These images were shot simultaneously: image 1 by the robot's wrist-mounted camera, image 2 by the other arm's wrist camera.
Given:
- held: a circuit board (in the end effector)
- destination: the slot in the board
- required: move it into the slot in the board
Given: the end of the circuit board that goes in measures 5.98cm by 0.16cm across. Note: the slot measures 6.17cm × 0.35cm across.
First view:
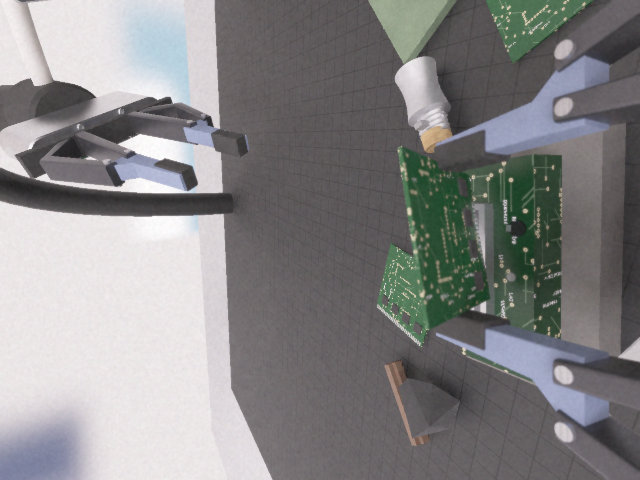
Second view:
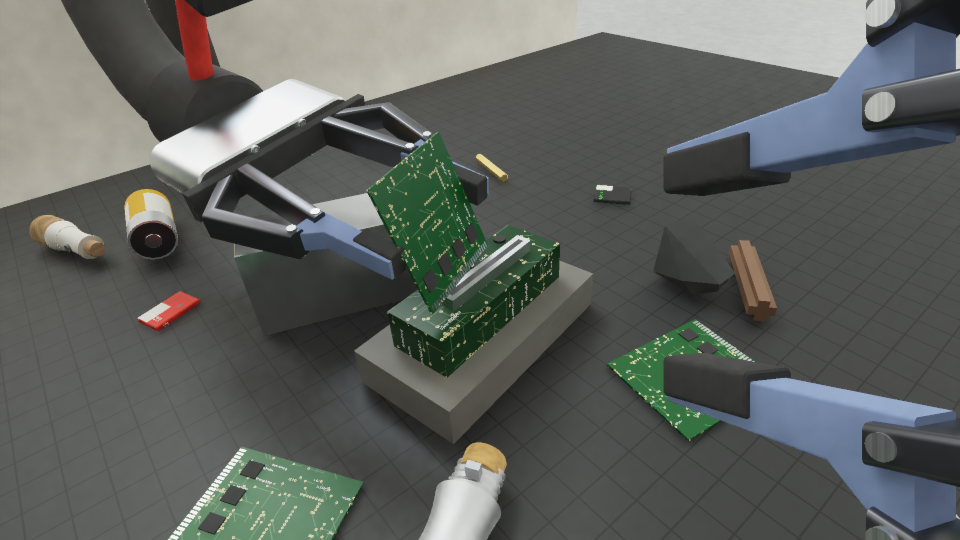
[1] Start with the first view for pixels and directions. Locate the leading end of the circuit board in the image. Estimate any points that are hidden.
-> (478, 236)
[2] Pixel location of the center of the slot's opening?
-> (476, 272)
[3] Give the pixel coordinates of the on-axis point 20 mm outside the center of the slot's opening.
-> (449, 279)
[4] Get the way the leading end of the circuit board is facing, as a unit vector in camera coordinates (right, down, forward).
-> [0.66, 0.00, 0.75]
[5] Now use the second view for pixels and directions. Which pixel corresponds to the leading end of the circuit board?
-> (461, 277)
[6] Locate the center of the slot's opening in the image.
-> (487, 265)
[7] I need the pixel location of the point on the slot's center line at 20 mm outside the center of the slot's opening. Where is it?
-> (485, 234)
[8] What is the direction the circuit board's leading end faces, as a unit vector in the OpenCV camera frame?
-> [0.36, 0.81, 0.46]
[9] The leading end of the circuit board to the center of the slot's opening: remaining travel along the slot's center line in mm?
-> 2 mm
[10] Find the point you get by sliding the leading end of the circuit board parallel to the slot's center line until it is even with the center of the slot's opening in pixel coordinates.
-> (461, 280)
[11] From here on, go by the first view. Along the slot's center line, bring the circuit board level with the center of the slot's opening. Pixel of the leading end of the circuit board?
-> (480, 235)
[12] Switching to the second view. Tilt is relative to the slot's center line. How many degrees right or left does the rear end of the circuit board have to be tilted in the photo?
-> 18° right.
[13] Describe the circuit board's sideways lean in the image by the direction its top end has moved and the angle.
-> Left, 18°
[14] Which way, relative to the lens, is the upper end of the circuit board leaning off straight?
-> Away from the lens
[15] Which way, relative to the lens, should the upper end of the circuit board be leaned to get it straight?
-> Toward the lens
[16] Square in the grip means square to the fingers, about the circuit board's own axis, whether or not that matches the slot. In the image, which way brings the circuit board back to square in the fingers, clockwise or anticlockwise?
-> clockwise
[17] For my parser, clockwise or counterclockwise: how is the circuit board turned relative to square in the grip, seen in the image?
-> counterclockwise
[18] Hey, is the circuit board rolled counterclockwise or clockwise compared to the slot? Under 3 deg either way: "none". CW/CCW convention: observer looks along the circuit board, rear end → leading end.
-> Counterclockwise
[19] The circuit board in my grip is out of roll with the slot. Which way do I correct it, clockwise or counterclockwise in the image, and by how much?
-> Clockwise, by 11°.
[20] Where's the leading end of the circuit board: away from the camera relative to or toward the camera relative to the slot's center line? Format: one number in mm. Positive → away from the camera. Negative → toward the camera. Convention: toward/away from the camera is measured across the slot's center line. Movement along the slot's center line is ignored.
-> -12
